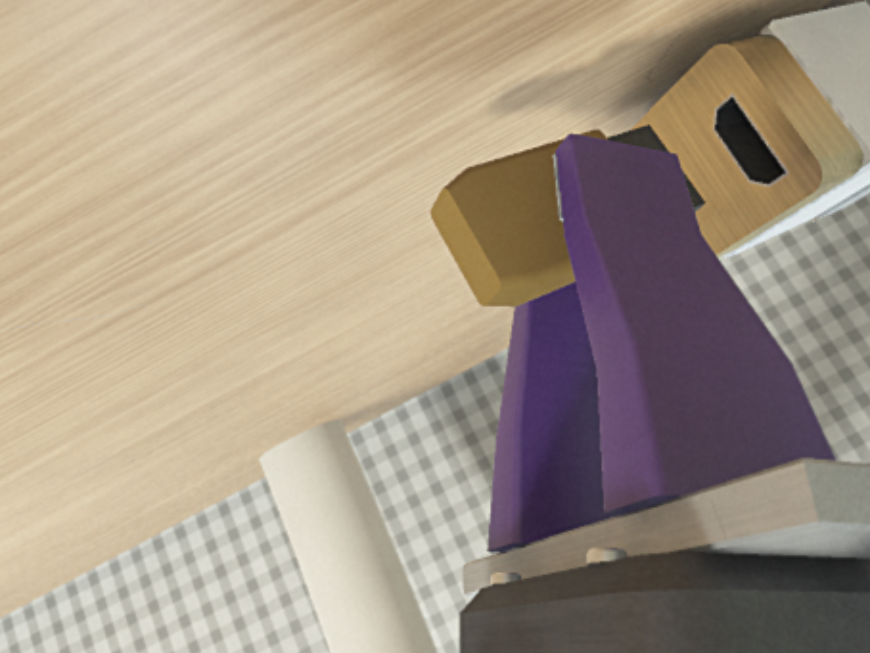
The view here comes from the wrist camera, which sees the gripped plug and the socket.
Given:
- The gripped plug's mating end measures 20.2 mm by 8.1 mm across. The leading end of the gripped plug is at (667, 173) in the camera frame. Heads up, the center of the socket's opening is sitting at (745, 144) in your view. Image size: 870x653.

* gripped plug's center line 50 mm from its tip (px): (470, 244)
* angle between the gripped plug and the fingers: 61°
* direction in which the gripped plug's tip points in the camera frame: [0.84, -0.28, 0.47]
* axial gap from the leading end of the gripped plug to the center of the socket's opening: 25.2 mm
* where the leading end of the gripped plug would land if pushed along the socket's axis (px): (741, 147)
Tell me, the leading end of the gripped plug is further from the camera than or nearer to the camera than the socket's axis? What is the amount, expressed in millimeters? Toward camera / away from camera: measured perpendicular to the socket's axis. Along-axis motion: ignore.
further, 1.2 mm
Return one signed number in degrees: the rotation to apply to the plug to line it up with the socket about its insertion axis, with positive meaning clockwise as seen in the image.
3
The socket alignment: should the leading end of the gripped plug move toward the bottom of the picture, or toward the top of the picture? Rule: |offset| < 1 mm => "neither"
neither
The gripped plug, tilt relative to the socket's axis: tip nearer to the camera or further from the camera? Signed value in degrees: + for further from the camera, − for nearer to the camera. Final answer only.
-2
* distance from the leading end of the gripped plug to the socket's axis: 1.3 mm
